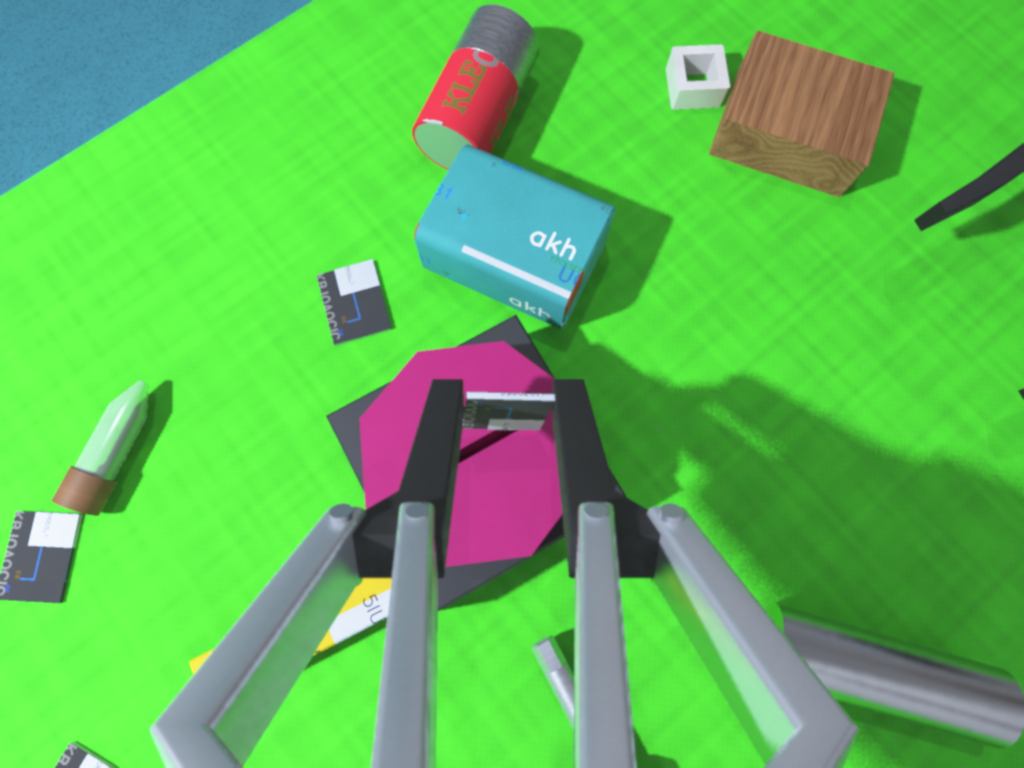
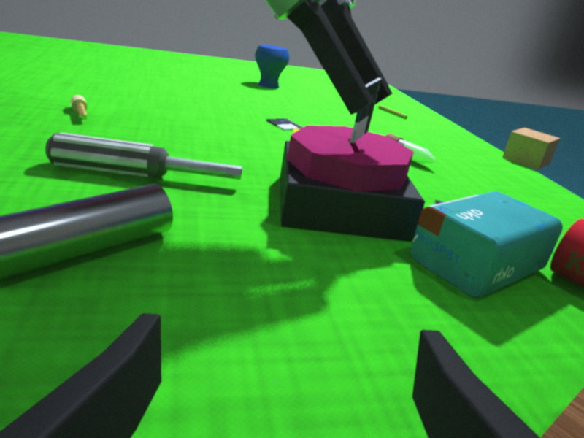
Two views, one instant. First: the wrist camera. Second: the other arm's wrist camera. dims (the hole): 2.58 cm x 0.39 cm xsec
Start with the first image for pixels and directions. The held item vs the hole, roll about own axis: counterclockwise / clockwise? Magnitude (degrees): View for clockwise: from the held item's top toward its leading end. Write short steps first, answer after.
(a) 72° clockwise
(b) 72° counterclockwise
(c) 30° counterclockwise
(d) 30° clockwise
Across its leading end, its midline runs from (462, 425) to (539, 427)
Matched to the hole, that would run from (467, 444) to (533, 409)
So it's rolled about 30° clockwise
Answer: d

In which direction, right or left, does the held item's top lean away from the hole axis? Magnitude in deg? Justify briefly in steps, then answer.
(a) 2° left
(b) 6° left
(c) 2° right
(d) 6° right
Leading end at (501, 426)
30 mm back along its center line: (510, 398)
If it were straight, that would be at (499, 404)
The difference has a component of 11.0 px right
At about 3.7 px/mm, that's 11.0 / 3.7 = 3.0 mm
Its top leans asin(3.0 / 30) = 6° that way, so its leading end points left
Answer: d

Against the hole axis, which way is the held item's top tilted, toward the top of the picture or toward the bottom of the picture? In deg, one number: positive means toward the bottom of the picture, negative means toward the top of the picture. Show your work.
Leading end at (501, 426)
30 mm back along its center line: (510, 398)
If it were straight, that would be at (499, 404)
The difference has a component of 6.4 px toward the top of the picture
At about 3.6 px/mm, that's 6.4 / 3.6 = 1.8 mm
Its top leans asin(1.8 / 30) = 3° that way, so its leading end points toward the bottom of the picture
Answer: -3

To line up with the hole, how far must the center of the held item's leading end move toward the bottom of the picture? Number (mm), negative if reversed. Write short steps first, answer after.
Leading end at (501, 426), hole at (484, 442)
Gap along the axis ≈ 7.7 mm
Pushed straight in, it lands at (501, 431)
Its miss has a component of 11.3 px toward the top of the picture
Scale that way ≈ 3.04 px/mm
Offset = 11.3 / 3.04 = 3.7 mm
Answer: 3.7
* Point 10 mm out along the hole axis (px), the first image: (483, 436)
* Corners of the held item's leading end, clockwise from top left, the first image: (463, 422), (538, 424), (539, 430), (462, 428)
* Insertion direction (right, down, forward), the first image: [0.00, 0.26, 0.97]
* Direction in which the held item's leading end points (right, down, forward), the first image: [-0.10, 0.31, 0.94]
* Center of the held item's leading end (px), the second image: (359, 136)
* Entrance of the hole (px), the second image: (354, 145)
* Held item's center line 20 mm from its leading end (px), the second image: (367, 103)
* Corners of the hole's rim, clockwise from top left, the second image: (347, 138), (354, 139), (360, 153), (354, 152)
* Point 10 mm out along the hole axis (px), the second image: (357, 129)
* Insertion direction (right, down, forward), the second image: [-0.14, 0.89, 0.44]
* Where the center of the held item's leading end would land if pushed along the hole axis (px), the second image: (356, 149)

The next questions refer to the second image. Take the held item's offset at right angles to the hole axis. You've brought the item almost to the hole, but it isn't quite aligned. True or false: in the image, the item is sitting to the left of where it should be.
False

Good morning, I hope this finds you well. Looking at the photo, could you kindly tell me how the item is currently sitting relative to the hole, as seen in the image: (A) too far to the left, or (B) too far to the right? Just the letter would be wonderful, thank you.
B
